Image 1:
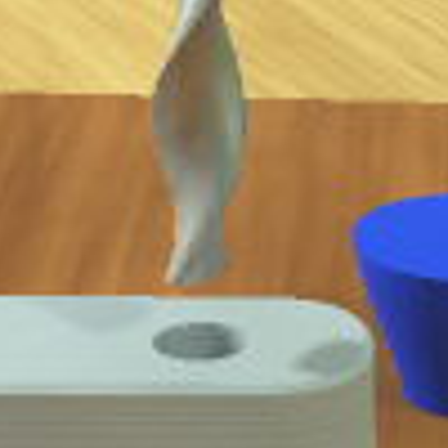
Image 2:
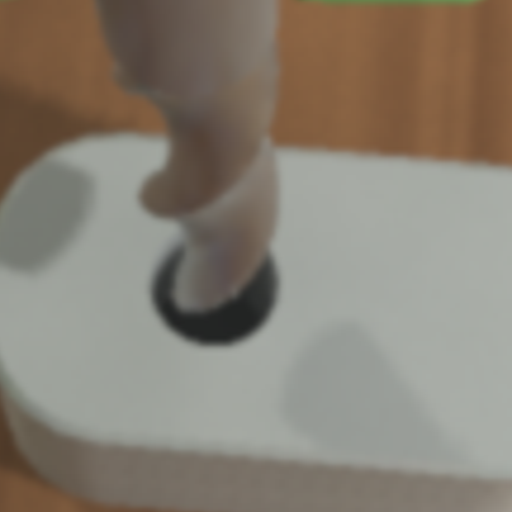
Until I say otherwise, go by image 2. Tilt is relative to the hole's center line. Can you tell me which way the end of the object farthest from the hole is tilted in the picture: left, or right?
Left
